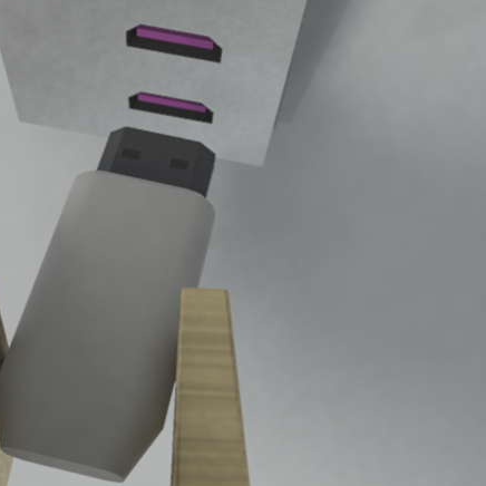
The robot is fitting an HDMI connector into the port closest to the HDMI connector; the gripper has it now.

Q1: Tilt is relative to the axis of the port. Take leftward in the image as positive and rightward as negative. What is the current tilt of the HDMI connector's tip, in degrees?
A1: -3°
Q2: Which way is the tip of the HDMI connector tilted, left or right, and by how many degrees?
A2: Right, 3 degrees
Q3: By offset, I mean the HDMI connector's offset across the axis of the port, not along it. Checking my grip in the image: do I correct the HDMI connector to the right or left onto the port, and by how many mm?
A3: Left, 2 mm
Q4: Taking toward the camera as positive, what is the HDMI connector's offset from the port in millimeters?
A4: 1 mm
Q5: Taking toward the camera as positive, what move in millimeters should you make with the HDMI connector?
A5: -1 mm
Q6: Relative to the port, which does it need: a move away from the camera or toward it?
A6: away
